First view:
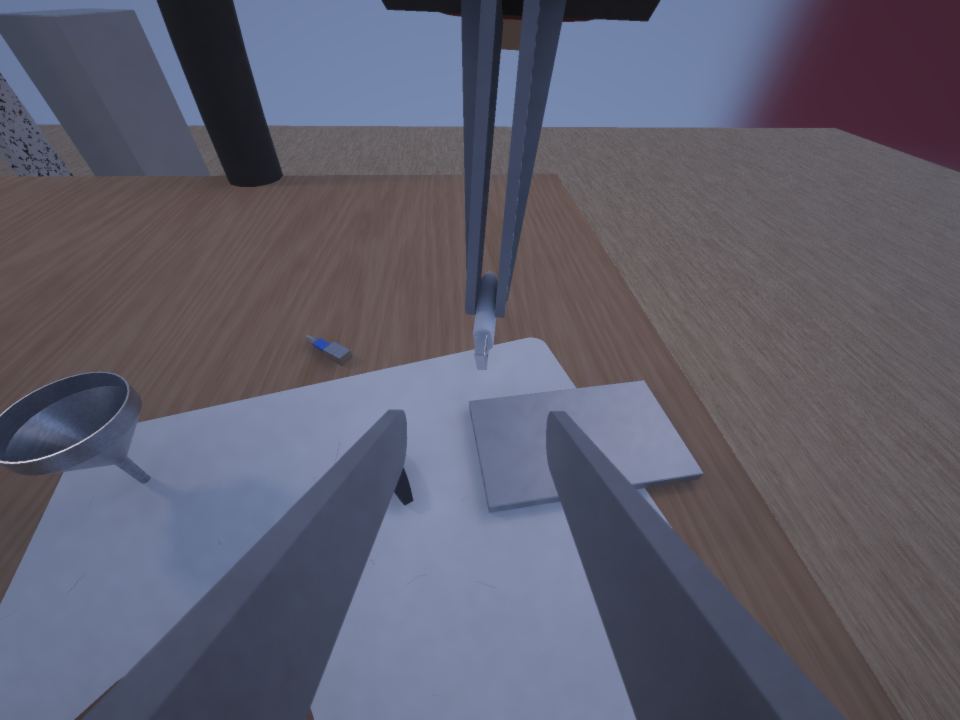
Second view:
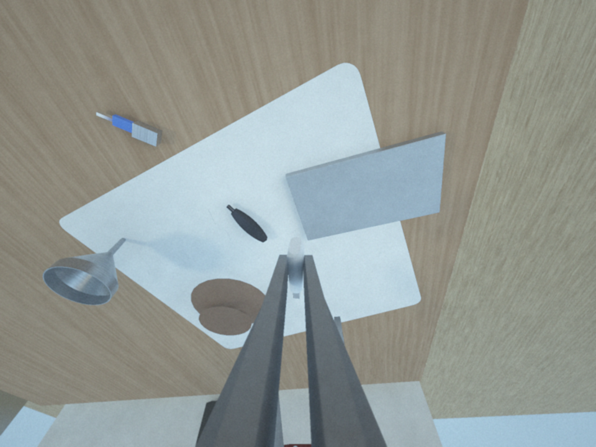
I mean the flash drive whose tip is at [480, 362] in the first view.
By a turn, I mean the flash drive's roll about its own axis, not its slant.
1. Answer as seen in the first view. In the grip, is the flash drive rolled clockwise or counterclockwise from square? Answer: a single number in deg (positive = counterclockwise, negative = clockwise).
6

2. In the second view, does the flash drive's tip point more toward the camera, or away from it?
away

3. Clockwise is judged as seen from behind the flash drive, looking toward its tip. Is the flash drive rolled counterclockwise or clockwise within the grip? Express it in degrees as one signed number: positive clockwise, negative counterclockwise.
6
